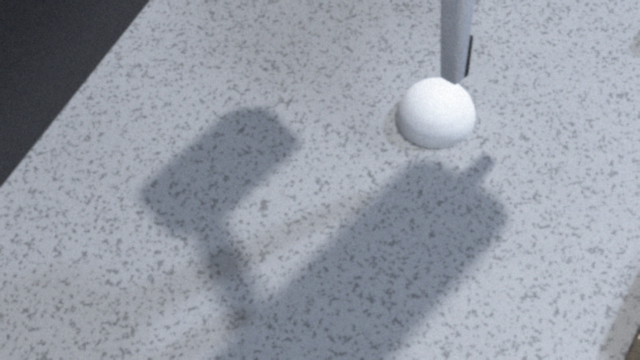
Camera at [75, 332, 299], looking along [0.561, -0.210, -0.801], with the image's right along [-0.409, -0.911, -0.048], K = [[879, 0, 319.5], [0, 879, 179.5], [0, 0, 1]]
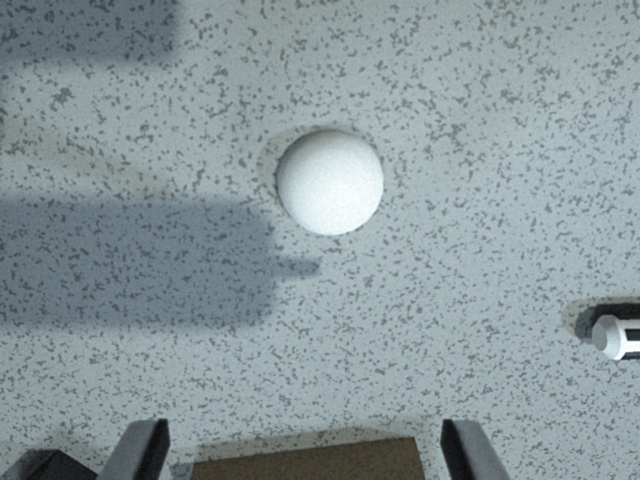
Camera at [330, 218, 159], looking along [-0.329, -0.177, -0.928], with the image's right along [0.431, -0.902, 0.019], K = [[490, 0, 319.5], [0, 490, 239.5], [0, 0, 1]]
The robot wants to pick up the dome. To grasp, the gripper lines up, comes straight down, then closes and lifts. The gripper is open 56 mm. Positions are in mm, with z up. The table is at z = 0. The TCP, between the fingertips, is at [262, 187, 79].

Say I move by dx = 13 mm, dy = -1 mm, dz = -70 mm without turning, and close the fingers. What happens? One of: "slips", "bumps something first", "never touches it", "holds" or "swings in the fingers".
never touches it

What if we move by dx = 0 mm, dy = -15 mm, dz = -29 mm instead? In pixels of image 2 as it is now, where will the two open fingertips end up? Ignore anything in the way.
[254, 369] and [463, 370]

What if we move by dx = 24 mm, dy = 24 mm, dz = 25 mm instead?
[7, 381] and [422, 382]

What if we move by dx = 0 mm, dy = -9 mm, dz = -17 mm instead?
[224, 391] and [455, 391]

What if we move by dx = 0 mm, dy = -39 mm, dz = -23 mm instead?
[336, 415] and [547, 416]

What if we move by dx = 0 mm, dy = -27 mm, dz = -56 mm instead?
[297, 330] and [470, 331]

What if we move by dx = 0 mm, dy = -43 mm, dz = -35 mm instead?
[343, 389] and [537, 390]
